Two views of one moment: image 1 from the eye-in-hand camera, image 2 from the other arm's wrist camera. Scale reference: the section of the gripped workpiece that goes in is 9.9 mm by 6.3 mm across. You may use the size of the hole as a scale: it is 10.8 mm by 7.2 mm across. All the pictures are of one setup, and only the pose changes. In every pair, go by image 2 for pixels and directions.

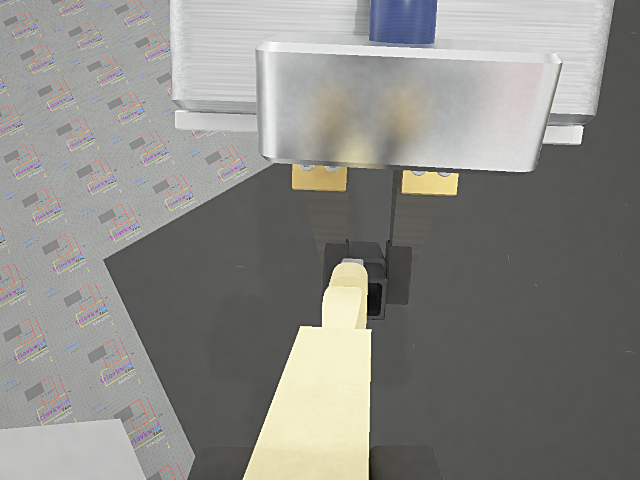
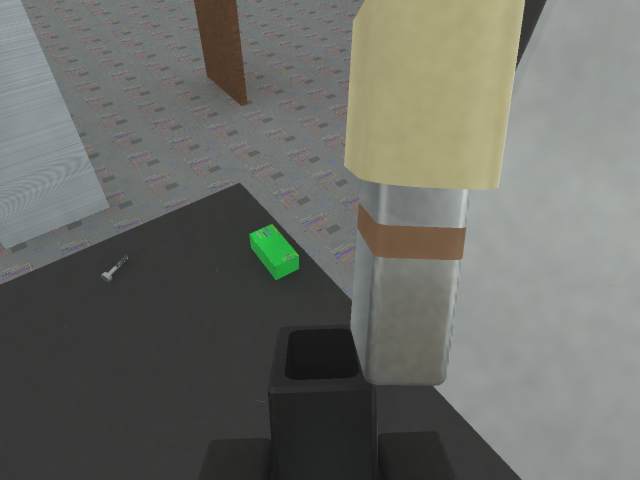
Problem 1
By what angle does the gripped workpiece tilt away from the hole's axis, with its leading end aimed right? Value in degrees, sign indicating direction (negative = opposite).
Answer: -5
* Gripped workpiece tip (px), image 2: (393, 354)
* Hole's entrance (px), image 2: (321, 351)
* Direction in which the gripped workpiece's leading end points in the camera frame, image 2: [-0.05, 0.97, 0.23]

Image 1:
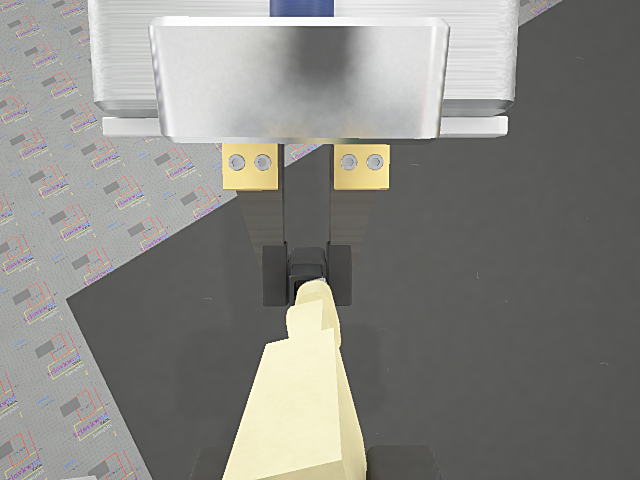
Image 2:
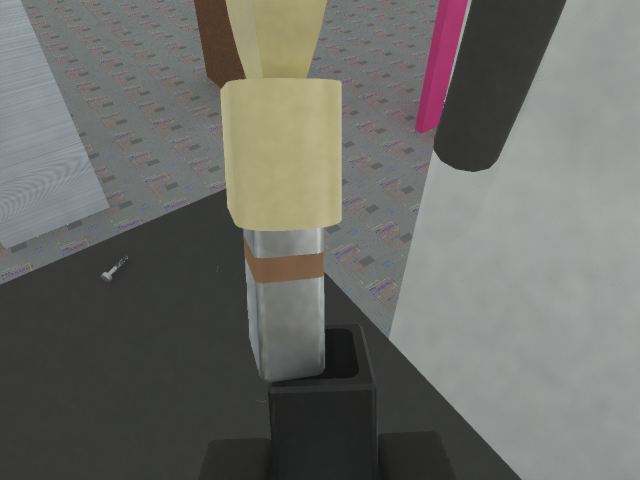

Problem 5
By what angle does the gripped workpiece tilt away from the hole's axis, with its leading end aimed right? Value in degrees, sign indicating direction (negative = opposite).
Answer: -1
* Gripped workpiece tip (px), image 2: (284, 355)
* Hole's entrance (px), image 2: (321, 351)
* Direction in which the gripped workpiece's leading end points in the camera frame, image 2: [0.01, 0.97, 0.23]

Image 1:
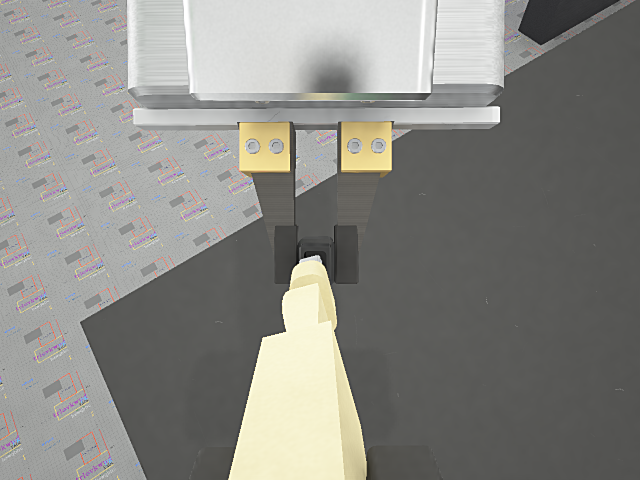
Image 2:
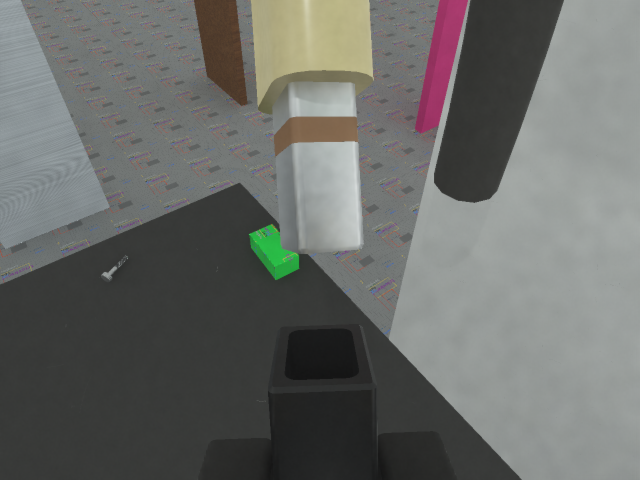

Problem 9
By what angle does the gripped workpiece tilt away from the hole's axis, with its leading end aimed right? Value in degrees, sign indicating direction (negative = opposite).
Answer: 1
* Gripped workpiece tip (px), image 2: (319, 248)
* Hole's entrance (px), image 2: (321, 351)
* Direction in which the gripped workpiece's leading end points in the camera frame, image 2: [0.06, 1.00, 0.04]

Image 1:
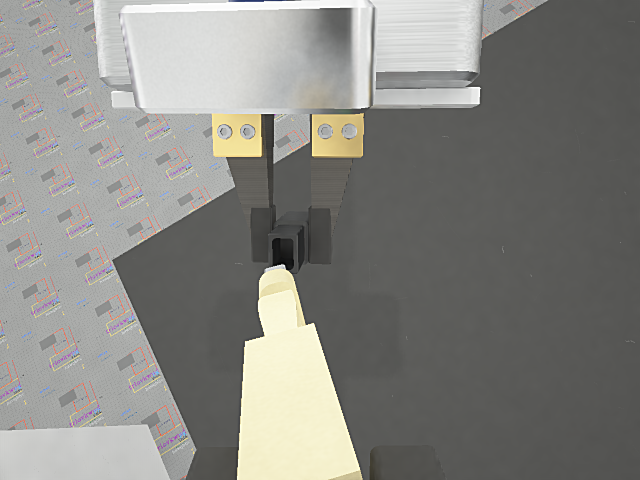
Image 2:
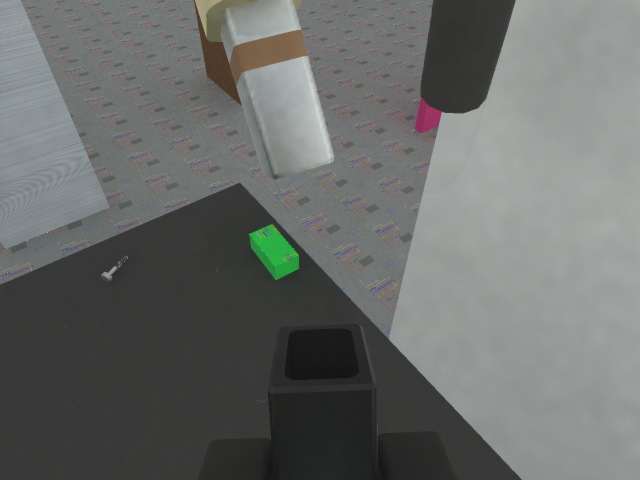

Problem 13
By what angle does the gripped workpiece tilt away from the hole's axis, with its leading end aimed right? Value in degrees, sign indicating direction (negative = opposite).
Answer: 13
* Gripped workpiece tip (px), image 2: (296, 168)
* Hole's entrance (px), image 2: (321, 351)
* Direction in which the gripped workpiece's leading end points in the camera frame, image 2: [0.26, 0.94, 0.23]

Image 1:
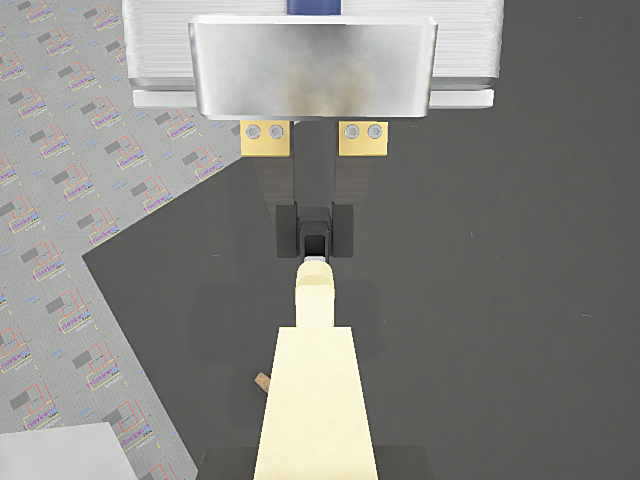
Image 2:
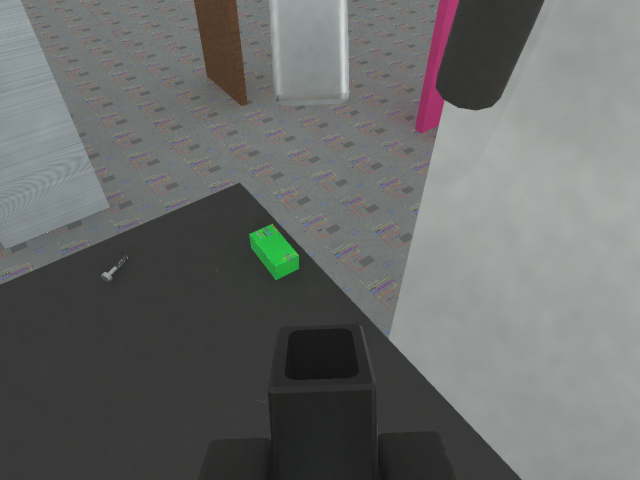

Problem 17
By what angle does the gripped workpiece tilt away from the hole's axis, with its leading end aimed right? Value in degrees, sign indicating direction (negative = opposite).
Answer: 0
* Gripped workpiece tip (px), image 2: (311, 102)
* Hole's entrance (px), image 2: (321, 351)
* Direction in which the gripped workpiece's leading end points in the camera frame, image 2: [0.03, 0.97, 0.23]
